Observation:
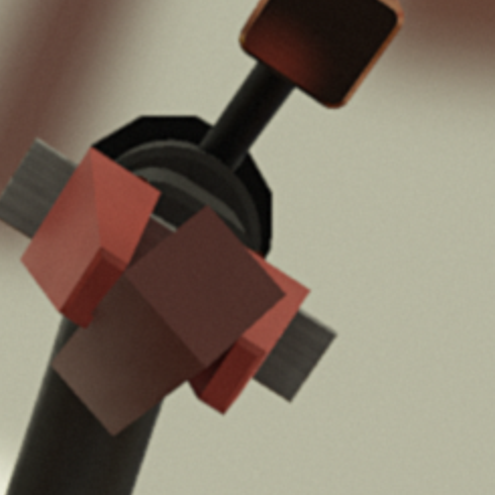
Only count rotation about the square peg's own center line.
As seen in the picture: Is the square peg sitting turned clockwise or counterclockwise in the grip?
clockwise
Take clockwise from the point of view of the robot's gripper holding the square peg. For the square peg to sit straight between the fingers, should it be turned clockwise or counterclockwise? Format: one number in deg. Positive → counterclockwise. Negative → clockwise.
-18
